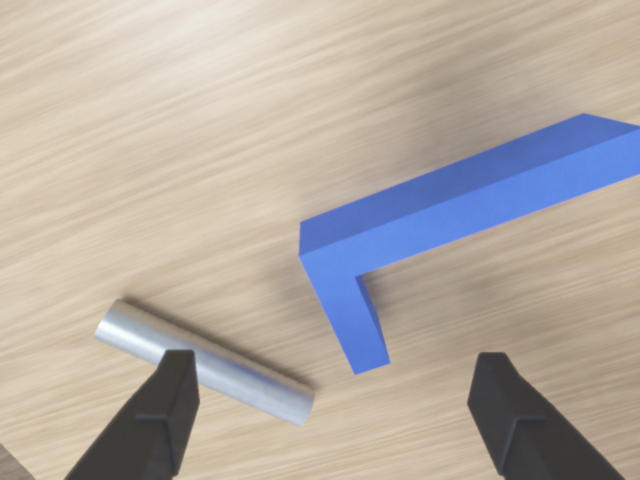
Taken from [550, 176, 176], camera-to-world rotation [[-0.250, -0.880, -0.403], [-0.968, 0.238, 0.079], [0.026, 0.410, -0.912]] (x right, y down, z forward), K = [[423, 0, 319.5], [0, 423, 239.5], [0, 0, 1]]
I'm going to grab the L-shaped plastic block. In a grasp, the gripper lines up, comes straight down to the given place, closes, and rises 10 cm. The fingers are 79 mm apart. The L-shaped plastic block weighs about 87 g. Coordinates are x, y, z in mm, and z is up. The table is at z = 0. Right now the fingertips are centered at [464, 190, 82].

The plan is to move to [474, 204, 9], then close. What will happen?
A finger hits the L-shaped plastic block on the way in.

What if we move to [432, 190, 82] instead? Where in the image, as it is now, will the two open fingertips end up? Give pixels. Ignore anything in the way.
[235, 453] and [482, 453]

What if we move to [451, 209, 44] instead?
[188, 343] and [393, 345]

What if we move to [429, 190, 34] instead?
[255, 360] and [440, 361]

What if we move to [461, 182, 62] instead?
[239, 336] and [477, 338]

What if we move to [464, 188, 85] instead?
[203, 383] and [484, 384]

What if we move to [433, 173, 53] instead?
[290, 375] and [498, 376]
